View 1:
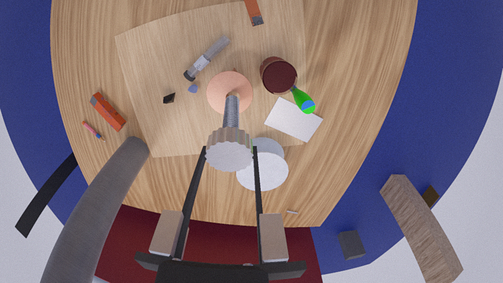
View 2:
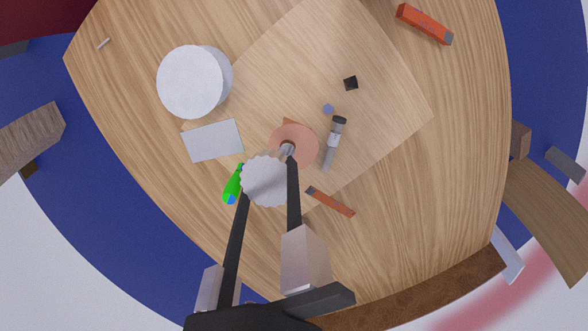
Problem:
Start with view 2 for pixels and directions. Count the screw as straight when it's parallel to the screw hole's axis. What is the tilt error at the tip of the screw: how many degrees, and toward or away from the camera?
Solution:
10° away from the camera
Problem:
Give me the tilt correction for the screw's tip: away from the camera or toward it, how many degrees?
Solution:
Toward the camera, 10°
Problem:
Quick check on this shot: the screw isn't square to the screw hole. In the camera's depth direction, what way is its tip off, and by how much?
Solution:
Away from the camera, 10°
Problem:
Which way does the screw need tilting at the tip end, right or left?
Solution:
Left
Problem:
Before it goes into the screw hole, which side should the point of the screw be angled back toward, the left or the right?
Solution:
It should be angled back toward the left.
